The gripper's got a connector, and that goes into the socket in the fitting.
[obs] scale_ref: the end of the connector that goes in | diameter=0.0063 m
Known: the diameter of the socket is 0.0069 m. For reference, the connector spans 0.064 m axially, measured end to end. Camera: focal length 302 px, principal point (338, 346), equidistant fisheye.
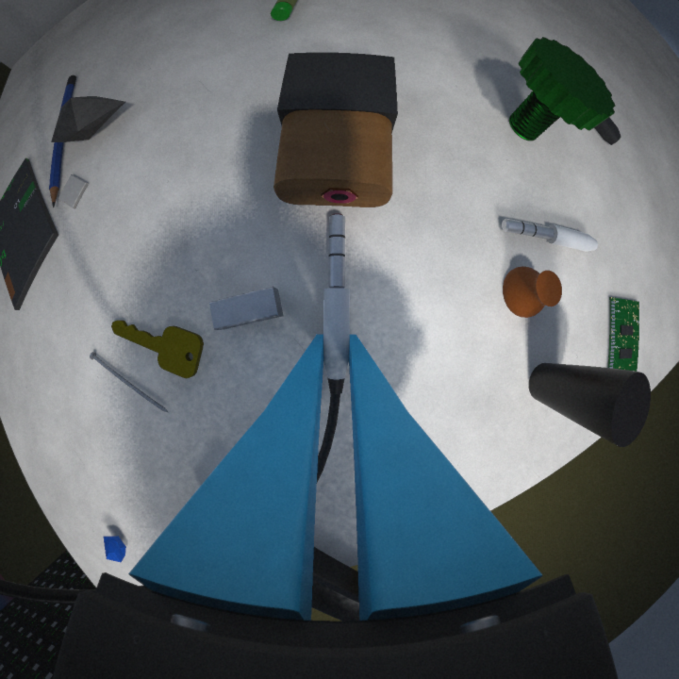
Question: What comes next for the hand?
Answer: Swing the connector's tail end 2° to the left, pivoting on its leading end. Move the connector 1 mm to the right and 4 mm nearer to the camera. Then slide it straight in.
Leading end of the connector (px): (337, 215)
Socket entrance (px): (339, 197)
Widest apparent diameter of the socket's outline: 18 px
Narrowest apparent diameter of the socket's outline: 7 px
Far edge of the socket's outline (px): (339, 200)
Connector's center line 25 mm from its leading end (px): (336, 276)
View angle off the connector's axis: 70°
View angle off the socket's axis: 66°
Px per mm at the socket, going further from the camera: 1.0
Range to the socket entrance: 12.2 cm
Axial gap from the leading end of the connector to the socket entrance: 6 mm
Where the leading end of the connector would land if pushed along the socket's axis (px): (338, 200)
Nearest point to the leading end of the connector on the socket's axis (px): (338, 212)
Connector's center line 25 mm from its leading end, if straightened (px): (334, 276)
